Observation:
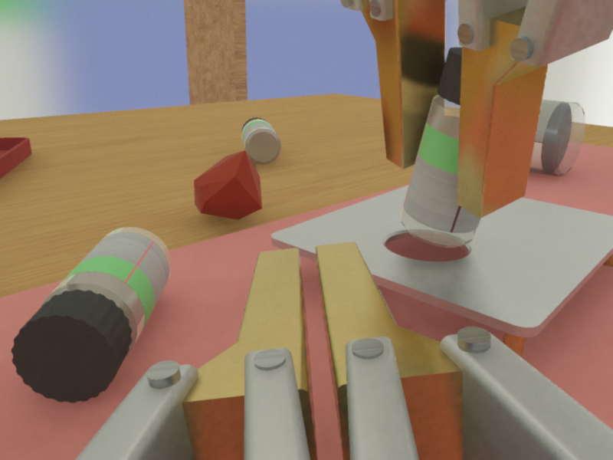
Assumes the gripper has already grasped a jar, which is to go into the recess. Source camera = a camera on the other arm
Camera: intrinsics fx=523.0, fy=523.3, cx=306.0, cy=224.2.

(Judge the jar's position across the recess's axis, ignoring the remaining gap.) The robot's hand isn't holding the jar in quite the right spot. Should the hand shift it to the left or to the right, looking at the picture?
It should shift it to the left.

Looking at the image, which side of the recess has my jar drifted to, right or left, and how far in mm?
Right, 2 mm

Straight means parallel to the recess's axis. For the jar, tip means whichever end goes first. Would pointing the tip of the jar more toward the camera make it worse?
No

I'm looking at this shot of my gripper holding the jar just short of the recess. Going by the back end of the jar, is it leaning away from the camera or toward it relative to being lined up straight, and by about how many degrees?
Toward the camera, 7°

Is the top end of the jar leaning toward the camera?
Yes

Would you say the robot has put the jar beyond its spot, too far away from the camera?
Yes

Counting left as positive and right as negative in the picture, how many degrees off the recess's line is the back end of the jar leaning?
-10°
